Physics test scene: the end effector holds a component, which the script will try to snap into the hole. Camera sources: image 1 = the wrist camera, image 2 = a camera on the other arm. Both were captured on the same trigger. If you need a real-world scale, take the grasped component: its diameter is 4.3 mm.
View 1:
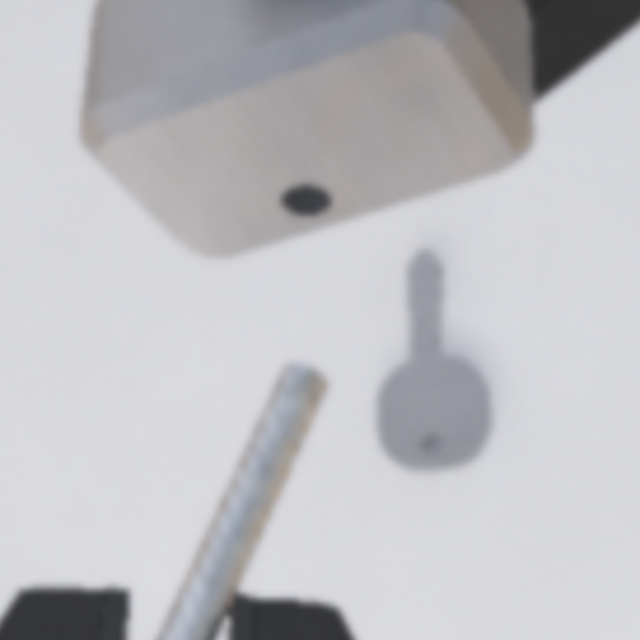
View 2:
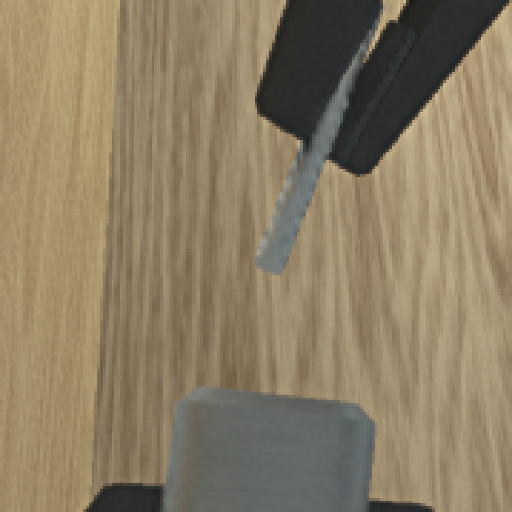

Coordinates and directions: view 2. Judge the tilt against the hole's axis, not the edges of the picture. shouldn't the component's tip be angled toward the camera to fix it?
no
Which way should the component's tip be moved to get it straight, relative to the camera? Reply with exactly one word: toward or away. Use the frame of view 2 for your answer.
away
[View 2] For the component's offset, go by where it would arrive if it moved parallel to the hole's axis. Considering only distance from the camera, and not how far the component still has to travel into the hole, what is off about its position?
It is too close to the camera
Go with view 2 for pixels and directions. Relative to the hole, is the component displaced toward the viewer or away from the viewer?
Toward the viewer
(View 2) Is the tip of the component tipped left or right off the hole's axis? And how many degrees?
13° left
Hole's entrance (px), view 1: [306, 200]
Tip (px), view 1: [305, 379]
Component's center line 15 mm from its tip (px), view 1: [237, 526]
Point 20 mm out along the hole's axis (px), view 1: [301, 390]
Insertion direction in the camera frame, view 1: [0.01, -0.85, 0.52]
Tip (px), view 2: [269, 265]
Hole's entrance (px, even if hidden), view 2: [243, 409]
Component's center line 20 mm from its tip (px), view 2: [313, 151]
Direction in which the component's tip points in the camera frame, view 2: [-0.28, 0.86, -0.43]
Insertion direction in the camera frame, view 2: [-0.10, 0.98, -0.17]
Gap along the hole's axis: 20 mm
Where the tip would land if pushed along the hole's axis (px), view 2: [251, 409]
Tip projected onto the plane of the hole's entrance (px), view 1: [309, 191]
